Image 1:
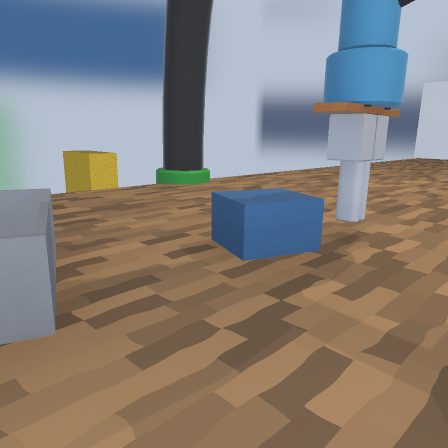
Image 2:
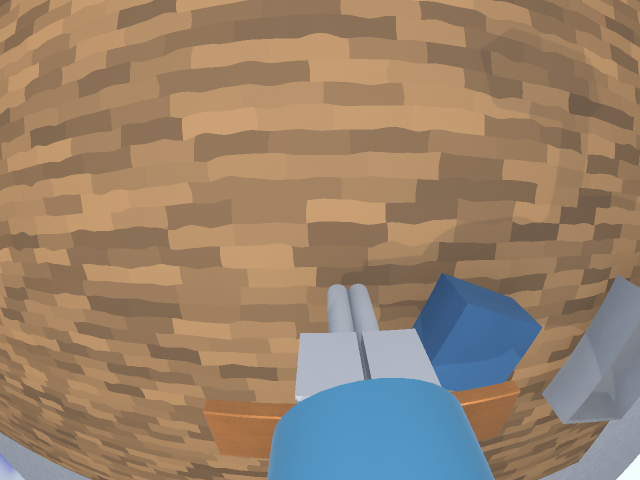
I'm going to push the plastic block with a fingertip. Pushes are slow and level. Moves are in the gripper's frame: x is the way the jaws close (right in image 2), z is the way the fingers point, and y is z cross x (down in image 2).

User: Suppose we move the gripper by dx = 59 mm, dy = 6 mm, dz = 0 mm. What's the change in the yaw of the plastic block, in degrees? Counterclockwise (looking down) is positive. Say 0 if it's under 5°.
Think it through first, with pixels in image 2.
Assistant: The push goes from [347, 298] to [450, 302].
In image 2, it goes mostly right.
The center of mass is at [471, 338]. Projected to the push's height, it's at [467, 332].
The push's line passes above the center of mass.
Pushing right, above the center of mass, turns it clockwise.
Answer: -18
